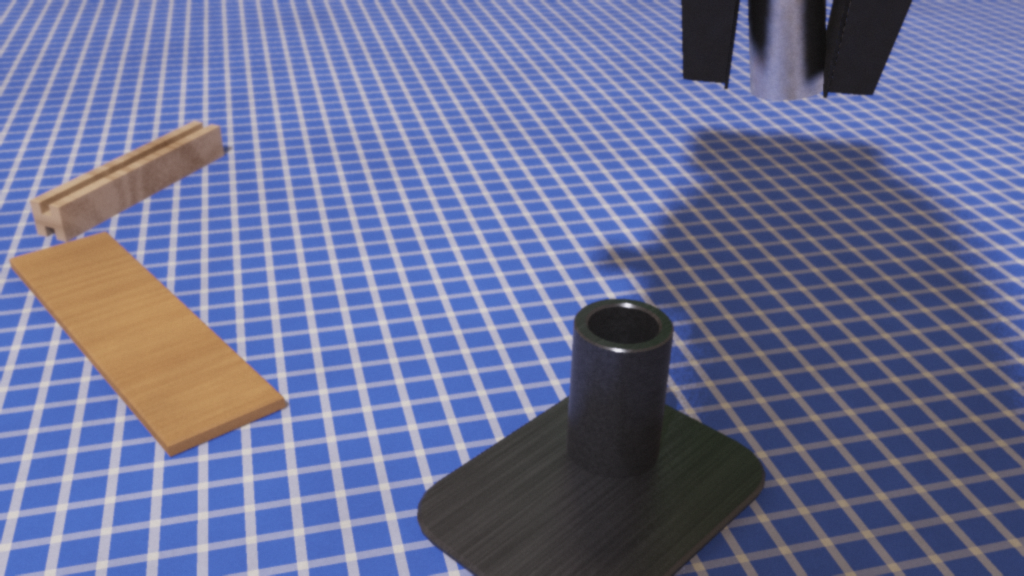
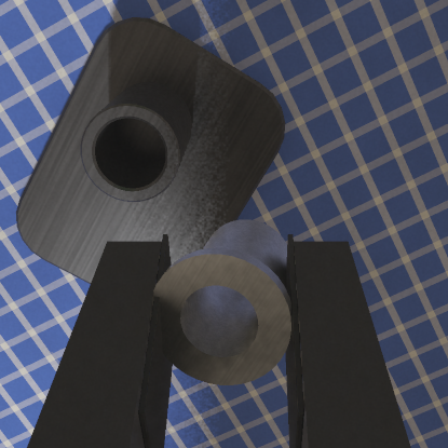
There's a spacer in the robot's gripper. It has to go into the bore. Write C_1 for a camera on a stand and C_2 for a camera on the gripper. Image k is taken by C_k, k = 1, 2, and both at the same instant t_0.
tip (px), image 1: [787, 88]
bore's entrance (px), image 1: [623, 322]
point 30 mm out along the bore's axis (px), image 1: [635, 191]
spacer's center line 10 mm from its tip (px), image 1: [787, 31]
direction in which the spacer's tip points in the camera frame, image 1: [0.14, 0.87, 0.47]
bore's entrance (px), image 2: [129, 154]
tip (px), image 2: [247, 261]
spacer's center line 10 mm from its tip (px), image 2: [234, 289]
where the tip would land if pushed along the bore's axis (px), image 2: [249, 168]
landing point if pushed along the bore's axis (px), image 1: [745, 346]

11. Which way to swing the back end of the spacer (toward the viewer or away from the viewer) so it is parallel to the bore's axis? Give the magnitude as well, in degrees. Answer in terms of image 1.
0 deg

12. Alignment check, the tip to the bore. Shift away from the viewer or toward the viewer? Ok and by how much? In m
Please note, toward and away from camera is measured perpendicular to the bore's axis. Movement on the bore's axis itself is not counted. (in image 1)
away, 0.0031 m

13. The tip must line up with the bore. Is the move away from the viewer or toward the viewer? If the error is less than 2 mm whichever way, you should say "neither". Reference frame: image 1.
away

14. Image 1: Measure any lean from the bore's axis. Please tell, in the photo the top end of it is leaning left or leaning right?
left

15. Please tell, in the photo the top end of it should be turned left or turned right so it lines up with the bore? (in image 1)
right

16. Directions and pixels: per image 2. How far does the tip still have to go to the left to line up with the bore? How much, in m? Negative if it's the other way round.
0.0249

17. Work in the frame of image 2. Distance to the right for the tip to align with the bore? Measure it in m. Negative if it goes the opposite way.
-0.0249
